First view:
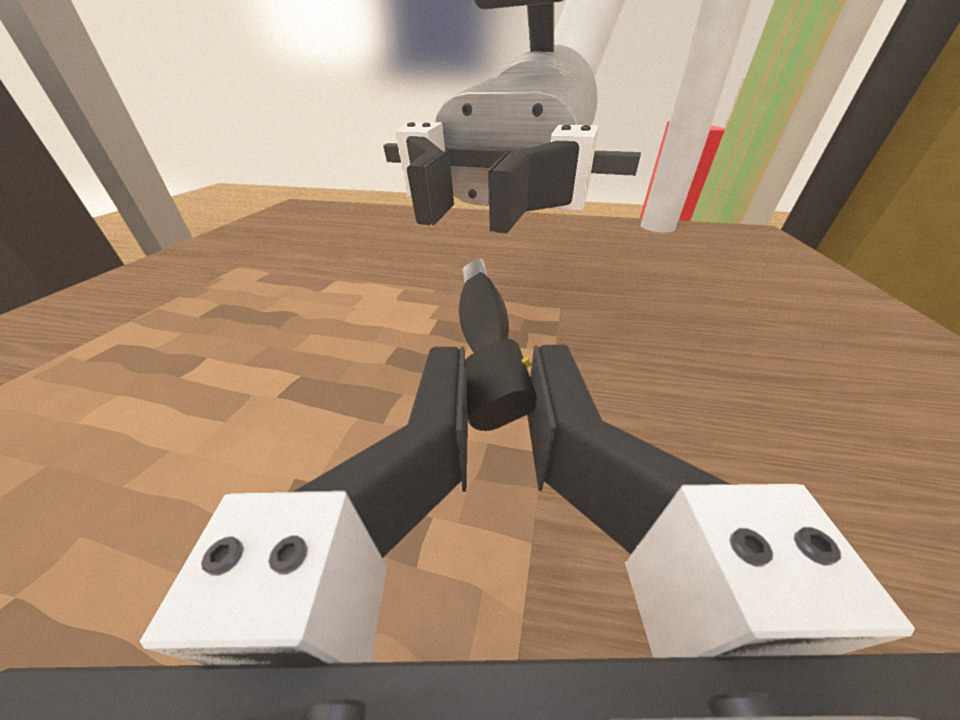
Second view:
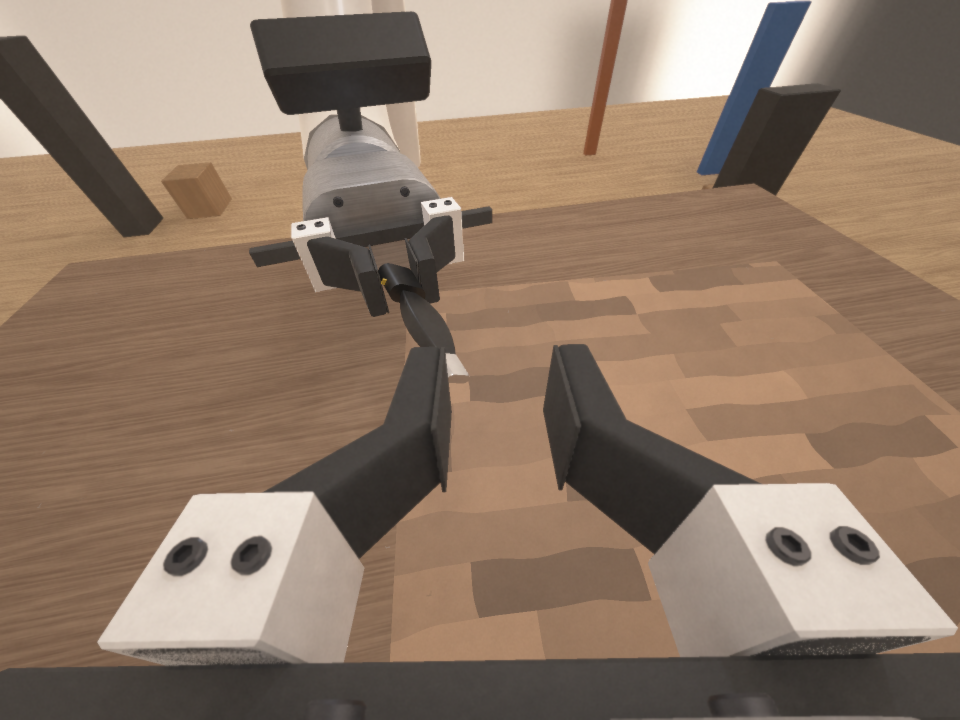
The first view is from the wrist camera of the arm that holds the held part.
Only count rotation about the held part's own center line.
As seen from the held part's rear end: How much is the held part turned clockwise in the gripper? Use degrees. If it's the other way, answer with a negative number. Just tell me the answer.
-30.9
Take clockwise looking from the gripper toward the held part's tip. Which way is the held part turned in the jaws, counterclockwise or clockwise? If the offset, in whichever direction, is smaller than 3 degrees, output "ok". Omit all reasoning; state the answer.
Counterclockwise
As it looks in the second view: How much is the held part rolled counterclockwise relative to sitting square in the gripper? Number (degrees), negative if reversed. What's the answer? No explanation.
-30.9
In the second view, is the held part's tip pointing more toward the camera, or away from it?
Toward
